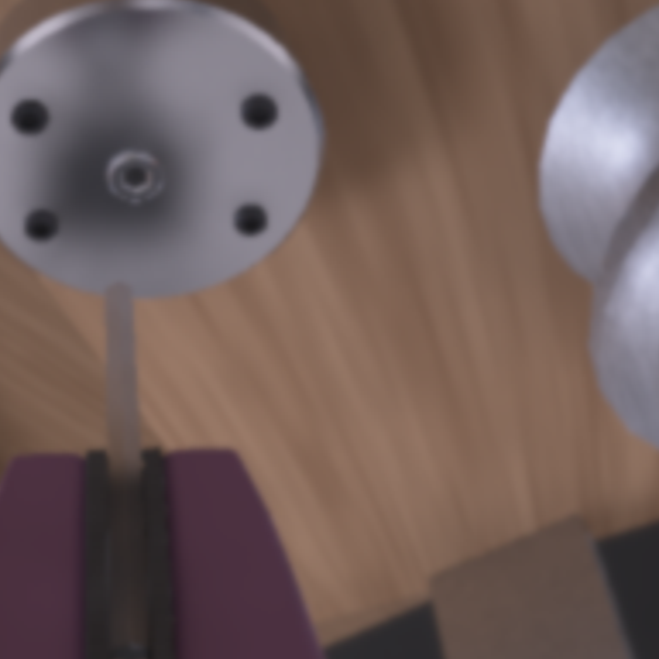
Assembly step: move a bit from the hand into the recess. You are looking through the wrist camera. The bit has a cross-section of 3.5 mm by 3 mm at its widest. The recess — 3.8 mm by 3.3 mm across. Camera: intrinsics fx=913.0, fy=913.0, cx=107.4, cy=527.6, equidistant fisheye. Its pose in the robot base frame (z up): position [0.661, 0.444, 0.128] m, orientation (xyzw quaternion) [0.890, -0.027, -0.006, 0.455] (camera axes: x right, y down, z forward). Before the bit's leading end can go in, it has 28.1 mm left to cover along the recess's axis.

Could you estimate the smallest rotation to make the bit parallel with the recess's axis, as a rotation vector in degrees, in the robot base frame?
[3, 0, 0]

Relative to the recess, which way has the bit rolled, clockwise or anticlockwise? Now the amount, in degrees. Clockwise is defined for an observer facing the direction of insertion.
Hard to tell from this view: probably between 28° clockwise and 10° anticlockwise. I'd look again from closer, or from another side.

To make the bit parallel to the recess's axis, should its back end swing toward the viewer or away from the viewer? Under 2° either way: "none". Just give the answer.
away

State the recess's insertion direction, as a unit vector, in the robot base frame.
[0.00, 0.00, -1.00]

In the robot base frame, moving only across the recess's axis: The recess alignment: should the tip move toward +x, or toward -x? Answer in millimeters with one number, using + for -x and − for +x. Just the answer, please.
-2.9

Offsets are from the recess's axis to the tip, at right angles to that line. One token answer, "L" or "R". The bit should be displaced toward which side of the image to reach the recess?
R

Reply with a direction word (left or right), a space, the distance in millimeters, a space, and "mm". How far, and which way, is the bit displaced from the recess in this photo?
left 2.8 mm

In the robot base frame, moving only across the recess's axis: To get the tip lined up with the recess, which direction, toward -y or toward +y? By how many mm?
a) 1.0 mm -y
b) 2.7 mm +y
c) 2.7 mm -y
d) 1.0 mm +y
c

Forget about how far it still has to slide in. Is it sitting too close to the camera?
Yes

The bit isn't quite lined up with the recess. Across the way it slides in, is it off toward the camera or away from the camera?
toward
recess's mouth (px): [135, 179]
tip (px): [118, 292]
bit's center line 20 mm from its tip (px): [123, 416]
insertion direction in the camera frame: [-0.01, -0.81, 0.59]
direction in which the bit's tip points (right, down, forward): [-0.01, -0.78, 0.63]
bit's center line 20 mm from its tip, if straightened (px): [123, 423]
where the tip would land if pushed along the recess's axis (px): [114, 163]
